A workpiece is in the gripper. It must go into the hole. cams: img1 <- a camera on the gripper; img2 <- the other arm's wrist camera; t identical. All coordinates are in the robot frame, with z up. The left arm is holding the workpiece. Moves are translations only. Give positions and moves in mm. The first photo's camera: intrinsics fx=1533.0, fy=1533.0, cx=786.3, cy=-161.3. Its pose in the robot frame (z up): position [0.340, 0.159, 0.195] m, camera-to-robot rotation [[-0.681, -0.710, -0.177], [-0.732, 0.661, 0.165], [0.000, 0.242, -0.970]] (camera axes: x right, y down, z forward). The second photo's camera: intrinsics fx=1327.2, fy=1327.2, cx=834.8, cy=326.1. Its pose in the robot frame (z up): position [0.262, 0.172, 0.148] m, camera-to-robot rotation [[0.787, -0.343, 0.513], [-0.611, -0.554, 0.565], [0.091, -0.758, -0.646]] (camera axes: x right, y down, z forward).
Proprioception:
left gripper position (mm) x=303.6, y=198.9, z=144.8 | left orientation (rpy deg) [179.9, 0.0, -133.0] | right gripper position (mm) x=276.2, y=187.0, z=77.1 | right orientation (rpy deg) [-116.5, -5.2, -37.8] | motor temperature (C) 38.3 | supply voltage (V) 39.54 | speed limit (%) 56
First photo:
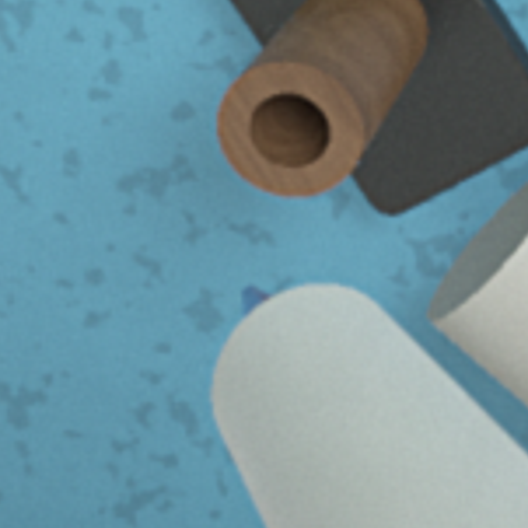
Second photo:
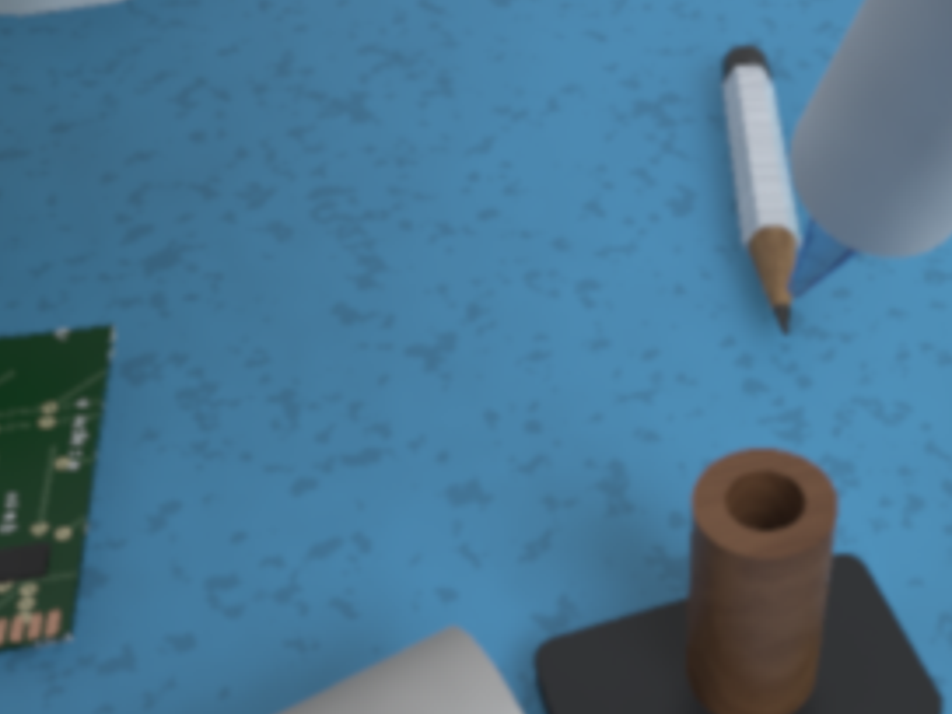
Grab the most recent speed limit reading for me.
56%

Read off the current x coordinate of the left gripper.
303.6 mm
